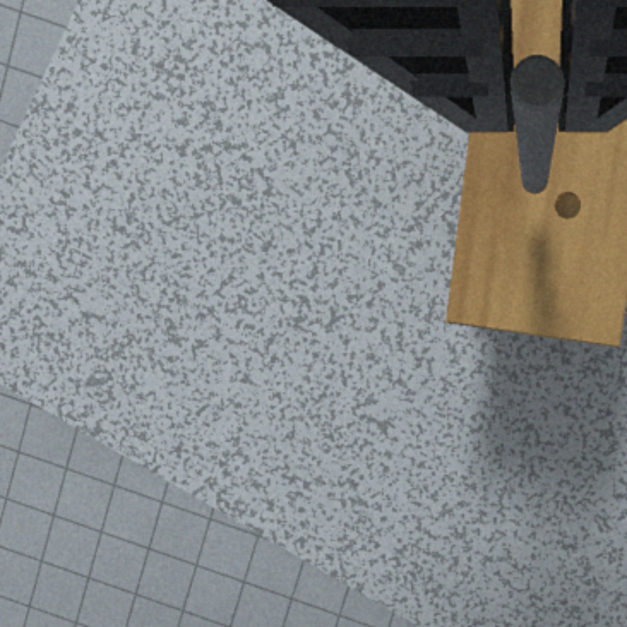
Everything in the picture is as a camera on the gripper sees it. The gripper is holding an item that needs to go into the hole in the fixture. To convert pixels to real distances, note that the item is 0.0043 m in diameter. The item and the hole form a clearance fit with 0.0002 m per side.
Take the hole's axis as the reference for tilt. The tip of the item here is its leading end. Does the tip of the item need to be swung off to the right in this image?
Yes.

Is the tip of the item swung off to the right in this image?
No.

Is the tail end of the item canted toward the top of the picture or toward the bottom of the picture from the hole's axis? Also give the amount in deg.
Down, 2°

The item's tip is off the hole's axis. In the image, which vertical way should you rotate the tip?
Down

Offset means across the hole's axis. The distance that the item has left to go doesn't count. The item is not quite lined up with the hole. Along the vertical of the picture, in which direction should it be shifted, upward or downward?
Downward

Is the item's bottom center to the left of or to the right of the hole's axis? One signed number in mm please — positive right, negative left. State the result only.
-5.2
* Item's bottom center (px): (534, 180)
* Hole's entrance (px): (567, 205)
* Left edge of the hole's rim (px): (554, 205)
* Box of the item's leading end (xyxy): [521, 167, 548, 194]
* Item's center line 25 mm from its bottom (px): (535, 158)
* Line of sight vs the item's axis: 6°
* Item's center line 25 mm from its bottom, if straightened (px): (524, 153)
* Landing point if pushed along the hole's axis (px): (537, 188)
